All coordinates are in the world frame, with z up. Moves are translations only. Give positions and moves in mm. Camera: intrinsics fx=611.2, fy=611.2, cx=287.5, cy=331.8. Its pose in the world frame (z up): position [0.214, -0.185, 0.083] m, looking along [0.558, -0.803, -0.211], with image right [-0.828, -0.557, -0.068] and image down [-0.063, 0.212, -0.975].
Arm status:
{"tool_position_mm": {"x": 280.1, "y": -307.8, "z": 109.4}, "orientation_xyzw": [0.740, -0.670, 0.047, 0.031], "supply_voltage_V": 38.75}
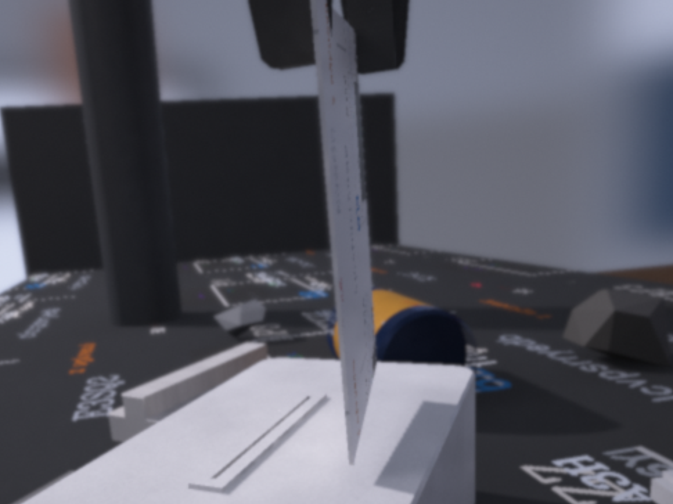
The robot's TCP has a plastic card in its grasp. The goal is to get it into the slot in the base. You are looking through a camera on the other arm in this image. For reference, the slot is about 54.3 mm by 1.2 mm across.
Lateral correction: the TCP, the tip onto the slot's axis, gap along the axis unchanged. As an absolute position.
{"x": 300.6, "y": -295.8, "z": 109.4}

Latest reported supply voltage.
38.75 V

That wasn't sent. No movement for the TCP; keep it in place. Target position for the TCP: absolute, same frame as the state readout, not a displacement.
{"x": 280.1, "y": -307.8, "z": 109.4}
